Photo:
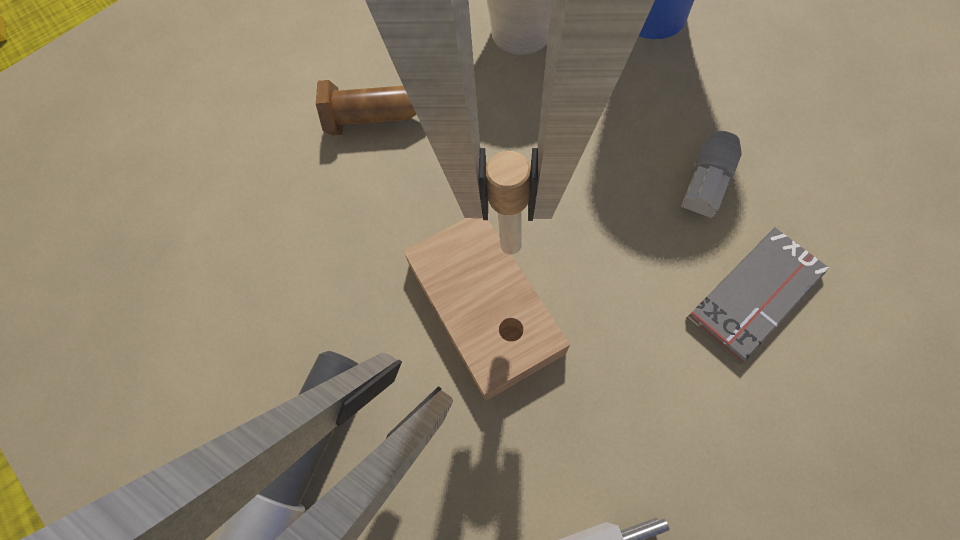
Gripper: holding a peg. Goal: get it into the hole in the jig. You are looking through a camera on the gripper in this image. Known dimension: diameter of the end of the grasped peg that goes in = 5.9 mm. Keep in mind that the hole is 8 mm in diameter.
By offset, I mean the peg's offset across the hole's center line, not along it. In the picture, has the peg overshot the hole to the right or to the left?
It has overshot to the left.

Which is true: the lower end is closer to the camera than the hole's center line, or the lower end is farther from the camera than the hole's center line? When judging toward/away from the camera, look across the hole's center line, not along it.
Farther

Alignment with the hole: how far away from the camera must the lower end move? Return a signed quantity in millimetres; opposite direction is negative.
-14.6
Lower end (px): (511, 244)
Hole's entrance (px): (511, 329)
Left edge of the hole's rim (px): (498, 329)
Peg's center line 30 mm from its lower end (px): (508, 185)
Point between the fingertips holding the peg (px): (508, 207)
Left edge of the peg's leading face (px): (500, 244)
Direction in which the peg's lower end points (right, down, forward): [0.07, 0.39, 0.92]
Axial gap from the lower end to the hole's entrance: 32.0 mm
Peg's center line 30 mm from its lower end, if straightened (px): (512, 186)
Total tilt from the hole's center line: 2°
